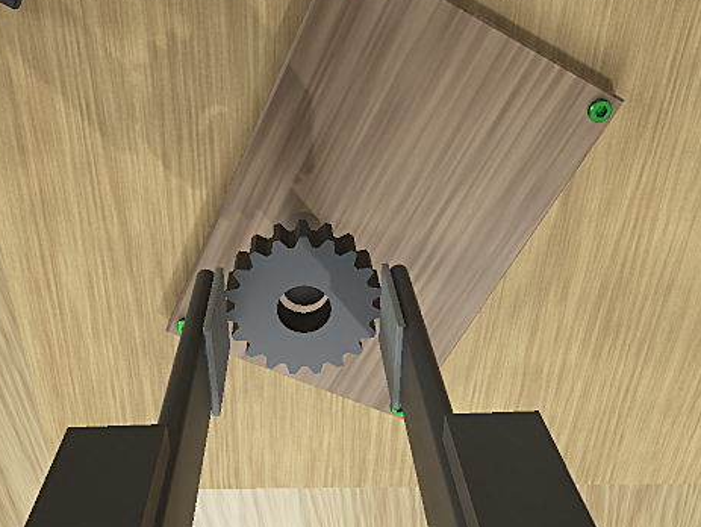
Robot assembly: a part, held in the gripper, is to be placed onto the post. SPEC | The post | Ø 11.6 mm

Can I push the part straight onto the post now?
Yes. It's lined up and straight, so slide it straight on.
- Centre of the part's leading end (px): (303, 289)
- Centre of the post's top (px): (304, 286)
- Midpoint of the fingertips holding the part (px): (303, 305)
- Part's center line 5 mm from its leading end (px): (303, 299)
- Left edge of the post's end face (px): (281, 286)
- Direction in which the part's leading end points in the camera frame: [-0.06, -0.51, 0.86]
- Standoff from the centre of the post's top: 1.8 mm
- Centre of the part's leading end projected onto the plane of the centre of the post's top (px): (303, 286)
